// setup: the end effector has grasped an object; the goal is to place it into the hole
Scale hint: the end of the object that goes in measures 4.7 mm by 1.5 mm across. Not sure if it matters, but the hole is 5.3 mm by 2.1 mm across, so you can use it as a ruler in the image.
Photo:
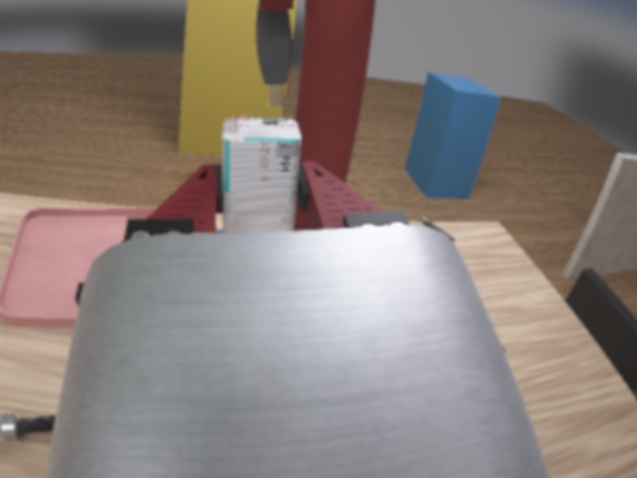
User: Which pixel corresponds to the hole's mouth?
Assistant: (270, 123)
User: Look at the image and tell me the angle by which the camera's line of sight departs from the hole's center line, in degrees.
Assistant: 70.0°
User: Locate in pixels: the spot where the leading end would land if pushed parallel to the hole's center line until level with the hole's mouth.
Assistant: (275, 125)
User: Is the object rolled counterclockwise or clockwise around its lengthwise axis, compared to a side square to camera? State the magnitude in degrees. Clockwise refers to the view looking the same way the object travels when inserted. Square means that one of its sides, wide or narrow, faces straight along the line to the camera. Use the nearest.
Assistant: Unclear from this view: probably between 5.0° clockwise and 51.0° counterclockwise. I'd look again from closer, or from another side.
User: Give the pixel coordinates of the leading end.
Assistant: (275, 106)
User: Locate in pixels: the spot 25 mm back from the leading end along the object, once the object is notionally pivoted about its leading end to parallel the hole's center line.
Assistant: (278, 25)
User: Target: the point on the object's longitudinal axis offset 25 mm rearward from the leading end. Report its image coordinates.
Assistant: (273, 25)
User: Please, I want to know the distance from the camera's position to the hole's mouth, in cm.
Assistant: 14.0 cm
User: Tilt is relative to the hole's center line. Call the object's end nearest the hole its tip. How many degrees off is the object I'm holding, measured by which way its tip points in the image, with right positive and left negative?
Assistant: 3.6°
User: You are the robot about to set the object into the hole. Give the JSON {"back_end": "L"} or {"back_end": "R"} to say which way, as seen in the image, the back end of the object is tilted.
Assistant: {"back_end": "L"}
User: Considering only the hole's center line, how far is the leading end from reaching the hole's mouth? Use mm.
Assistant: 6 mm
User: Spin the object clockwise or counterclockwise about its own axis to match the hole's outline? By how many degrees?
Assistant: Unclear from this view: probably between 42.0° clockwise and 14.0° counterclockwise. A closer look or another angle would help.
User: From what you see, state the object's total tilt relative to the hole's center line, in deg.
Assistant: 4.3°
